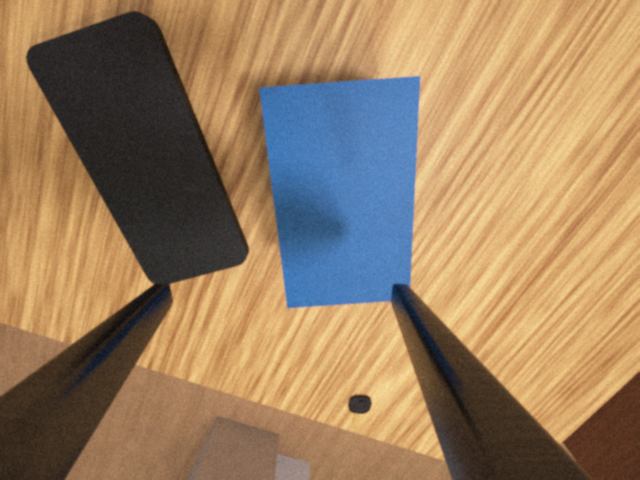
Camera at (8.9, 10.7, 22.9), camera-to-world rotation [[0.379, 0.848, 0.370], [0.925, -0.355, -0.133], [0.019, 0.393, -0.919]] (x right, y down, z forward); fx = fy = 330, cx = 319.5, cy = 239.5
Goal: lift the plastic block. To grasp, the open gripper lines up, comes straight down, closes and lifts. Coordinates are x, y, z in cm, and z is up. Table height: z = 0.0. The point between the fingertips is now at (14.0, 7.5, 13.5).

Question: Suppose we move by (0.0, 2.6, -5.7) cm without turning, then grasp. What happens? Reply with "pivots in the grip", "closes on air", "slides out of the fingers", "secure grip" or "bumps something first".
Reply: secure grip

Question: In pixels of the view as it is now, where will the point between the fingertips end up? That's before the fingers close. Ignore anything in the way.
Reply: (342, 210)

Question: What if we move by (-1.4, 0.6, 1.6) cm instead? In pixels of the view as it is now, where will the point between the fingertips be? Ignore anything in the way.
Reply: (276, 276)

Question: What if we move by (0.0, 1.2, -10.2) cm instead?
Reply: (314, 196)

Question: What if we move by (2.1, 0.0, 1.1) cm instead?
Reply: (307, 363)

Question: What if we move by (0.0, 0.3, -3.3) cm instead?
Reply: (294, 249)

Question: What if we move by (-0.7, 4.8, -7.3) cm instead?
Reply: (374, 173)

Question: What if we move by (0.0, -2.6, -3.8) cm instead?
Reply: (237, 266)

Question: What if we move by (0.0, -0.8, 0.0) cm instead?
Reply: (259, 301)

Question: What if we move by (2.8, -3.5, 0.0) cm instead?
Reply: (229, 383)
